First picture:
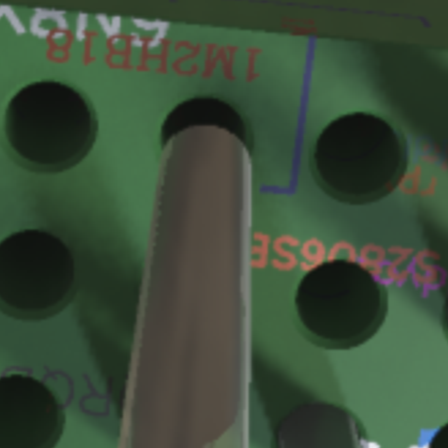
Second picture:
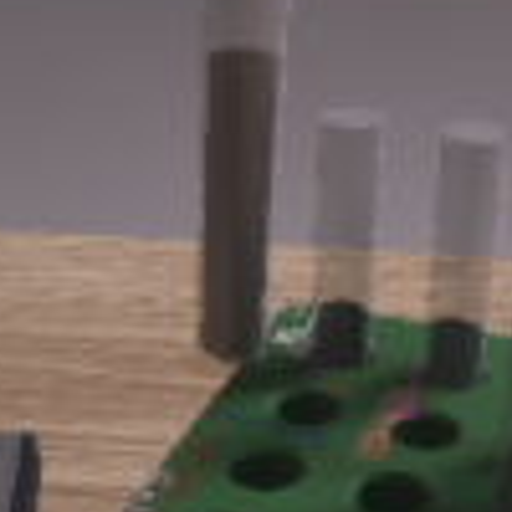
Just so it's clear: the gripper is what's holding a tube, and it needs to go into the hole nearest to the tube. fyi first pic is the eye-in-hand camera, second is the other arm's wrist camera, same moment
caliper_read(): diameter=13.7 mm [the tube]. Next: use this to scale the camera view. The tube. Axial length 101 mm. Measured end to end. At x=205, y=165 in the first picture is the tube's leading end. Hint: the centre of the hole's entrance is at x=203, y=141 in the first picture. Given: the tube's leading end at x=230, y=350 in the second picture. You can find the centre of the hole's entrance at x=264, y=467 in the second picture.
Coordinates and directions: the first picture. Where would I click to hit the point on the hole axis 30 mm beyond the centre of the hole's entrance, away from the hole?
x=210, y=221
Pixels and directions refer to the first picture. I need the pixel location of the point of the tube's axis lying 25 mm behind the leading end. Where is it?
x=198, y=252
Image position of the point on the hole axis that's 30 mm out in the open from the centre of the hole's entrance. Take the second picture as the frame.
x=266, y=333
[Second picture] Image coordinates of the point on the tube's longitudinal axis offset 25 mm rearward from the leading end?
x=235, y=231
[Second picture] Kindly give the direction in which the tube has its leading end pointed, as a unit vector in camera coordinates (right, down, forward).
[-0.04, 0.79, 0.62]
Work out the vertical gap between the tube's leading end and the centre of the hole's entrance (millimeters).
26
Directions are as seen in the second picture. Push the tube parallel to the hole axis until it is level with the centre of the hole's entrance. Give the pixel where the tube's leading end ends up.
x=230, y=464
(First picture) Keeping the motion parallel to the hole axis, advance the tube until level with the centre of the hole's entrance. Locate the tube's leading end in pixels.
x=199, y=101
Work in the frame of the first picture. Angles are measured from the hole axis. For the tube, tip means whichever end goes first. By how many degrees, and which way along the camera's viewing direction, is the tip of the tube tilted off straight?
2.8° toward the camera
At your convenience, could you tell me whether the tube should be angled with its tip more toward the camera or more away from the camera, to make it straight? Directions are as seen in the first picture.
Away
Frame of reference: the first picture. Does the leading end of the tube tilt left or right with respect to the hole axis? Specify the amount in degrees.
4.3° right
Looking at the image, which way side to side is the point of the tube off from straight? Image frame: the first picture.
Right
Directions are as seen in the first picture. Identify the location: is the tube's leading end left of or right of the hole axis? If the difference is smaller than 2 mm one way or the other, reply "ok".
ok
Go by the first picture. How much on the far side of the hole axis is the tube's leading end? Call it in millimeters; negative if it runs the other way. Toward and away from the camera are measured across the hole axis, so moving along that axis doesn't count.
-7
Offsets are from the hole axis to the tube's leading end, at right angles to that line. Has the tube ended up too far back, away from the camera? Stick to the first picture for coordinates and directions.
No
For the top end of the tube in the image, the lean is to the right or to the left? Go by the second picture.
right
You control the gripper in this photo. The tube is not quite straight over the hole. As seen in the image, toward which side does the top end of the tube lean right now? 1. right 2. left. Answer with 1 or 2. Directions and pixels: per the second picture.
1
